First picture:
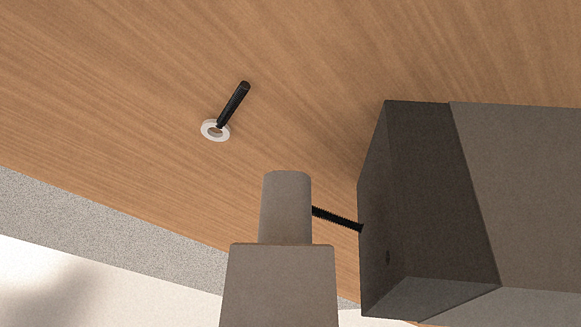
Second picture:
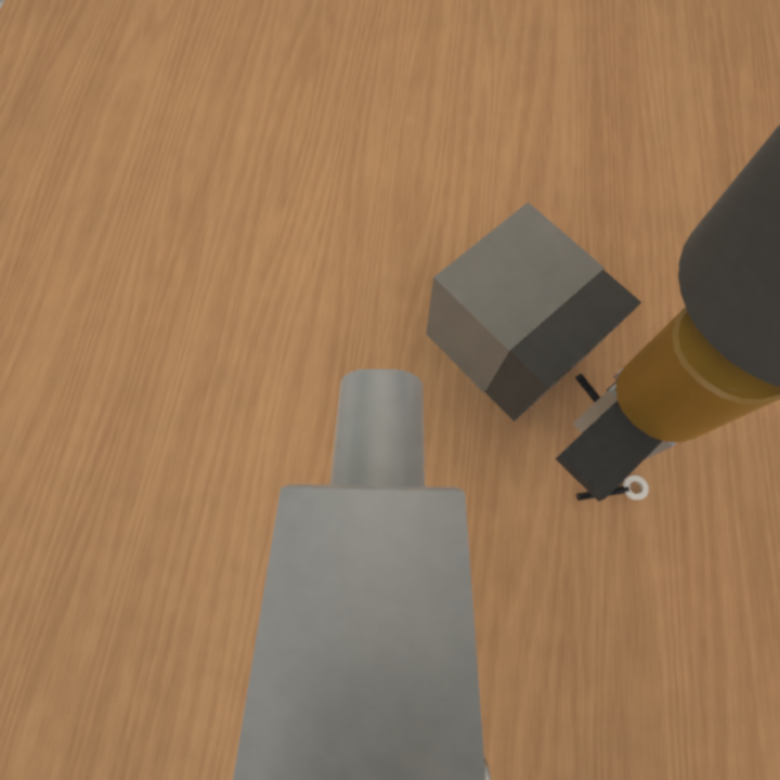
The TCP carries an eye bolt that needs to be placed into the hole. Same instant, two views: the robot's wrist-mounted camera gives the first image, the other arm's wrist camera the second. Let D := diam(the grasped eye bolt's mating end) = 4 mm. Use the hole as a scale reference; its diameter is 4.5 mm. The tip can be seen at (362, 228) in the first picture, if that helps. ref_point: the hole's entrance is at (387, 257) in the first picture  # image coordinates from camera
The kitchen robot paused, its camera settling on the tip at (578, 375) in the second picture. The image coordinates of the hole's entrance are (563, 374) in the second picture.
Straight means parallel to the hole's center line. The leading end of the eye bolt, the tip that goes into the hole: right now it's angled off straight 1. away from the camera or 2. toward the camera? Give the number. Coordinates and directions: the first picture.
2
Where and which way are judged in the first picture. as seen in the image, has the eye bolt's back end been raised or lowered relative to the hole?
it's been raised.
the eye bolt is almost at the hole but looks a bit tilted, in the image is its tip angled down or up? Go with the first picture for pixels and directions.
its tip is angled down.
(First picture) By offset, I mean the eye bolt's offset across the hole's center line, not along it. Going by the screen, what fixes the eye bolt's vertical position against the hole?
Bring it lower
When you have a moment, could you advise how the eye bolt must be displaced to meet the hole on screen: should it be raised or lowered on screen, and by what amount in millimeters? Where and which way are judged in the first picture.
Lowered, 8 mm
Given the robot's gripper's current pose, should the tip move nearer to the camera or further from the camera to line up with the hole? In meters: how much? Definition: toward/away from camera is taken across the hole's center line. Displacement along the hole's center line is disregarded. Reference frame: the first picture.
0.015 m nearer
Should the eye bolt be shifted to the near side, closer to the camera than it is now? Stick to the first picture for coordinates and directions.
Yes
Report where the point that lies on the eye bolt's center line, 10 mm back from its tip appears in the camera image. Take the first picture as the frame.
(334, 218)
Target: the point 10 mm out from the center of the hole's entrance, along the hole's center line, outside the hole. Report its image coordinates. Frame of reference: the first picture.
(353, 254)
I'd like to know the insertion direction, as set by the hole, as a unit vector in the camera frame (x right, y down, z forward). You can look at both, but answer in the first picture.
[1.00, 0.07, -0.06]
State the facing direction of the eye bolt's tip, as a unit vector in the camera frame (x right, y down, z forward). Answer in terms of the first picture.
[0.92, 0.31, -0.24]
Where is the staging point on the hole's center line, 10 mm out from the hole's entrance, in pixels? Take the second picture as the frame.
(581, 390)
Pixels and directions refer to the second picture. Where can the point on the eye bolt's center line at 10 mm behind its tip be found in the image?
(591, 392)
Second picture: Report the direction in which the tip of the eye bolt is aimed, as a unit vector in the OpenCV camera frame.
[-0.64, -0.76, -0.07]
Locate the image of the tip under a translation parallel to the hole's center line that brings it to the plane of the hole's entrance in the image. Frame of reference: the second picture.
(570, 368)
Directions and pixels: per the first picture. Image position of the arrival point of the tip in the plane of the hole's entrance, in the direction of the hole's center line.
(376, 230)
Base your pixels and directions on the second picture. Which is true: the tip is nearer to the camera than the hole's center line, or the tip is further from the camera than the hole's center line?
Further
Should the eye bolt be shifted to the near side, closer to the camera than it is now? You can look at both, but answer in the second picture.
Yes
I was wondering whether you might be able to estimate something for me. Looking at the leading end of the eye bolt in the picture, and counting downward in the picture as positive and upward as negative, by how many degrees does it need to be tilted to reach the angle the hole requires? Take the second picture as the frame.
+7°
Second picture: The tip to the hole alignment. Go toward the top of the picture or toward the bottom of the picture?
Down
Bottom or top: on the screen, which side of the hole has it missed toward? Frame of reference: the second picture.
top
